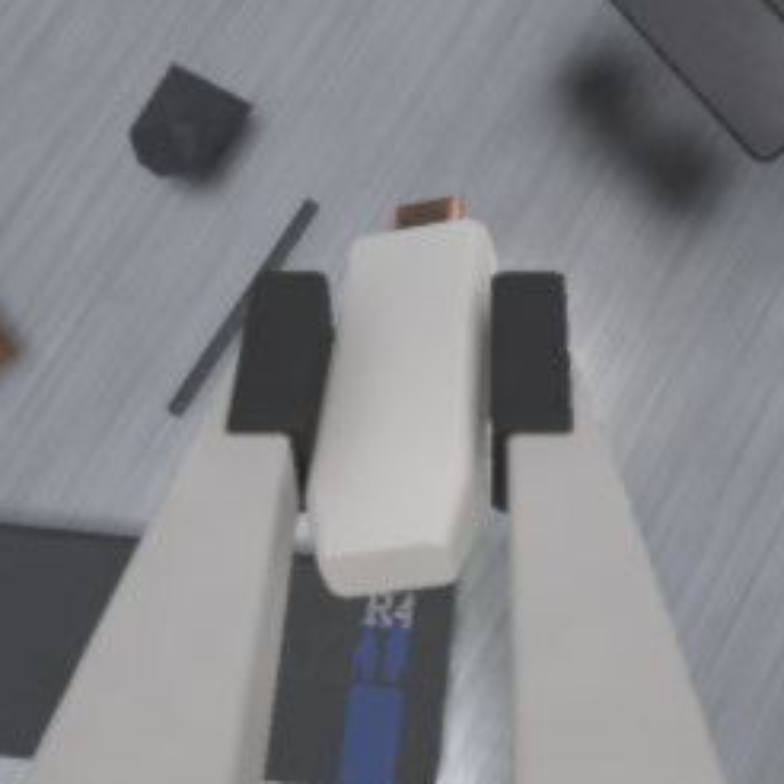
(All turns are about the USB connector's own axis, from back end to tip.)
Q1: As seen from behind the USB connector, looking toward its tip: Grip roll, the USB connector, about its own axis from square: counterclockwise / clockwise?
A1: Counterclockwise
